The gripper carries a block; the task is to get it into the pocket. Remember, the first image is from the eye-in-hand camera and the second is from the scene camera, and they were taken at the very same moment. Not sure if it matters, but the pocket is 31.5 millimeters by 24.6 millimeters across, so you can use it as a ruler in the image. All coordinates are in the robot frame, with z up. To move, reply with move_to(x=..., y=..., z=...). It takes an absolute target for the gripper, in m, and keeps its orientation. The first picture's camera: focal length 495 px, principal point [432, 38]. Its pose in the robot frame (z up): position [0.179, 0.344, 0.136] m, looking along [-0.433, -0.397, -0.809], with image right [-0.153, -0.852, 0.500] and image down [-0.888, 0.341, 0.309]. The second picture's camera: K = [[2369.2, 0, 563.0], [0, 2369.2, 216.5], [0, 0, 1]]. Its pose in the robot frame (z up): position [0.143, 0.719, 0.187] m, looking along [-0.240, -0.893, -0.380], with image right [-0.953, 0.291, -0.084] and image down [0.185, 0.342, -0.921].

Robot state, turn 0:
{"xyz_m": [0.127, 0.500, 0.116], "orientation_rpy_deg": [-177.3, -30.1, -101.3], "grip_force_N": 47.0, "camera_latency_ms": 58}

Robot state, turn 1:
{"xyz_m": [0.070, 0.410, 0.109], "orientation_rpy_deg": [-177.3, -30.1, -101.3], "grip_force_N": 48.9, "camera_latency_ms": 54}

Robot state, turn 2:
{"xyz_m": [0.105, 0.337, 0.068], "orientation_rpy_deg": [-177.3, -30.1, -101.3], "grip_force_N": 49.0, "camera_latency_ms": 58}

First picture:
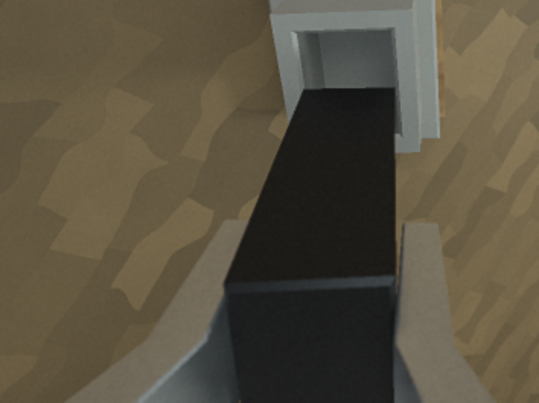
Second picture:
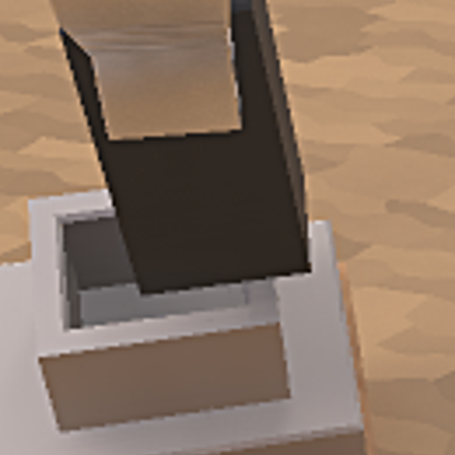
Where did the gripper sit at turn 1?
[0.070, 0.410, 0.109]
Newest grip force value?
49.0 N
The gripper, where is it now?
[0.105, 0.337, 0.068]
